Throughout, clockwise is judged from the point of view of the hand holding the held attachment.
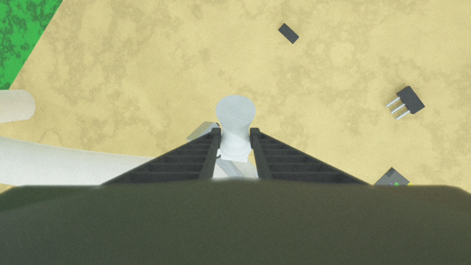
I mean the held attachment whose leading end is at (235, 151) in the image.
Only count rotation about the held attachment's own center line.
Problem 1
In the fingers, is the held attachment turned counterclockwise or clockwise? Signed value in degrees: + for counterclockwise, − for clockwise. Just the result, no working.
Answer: -8.2
